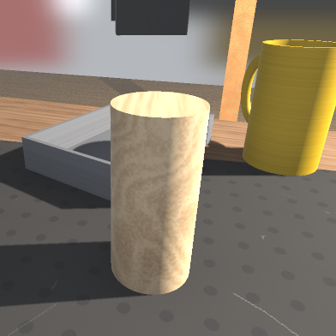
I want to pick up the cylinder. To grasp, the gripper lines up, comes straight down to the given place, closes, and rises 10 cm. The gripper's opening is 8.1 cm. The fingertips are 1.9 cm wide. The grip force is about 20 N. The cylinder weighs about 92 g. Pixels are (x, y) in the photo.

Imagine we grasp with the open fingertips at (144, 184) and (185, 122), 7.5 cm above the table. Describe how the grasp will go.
It's held firmly, and lifts cleanly.
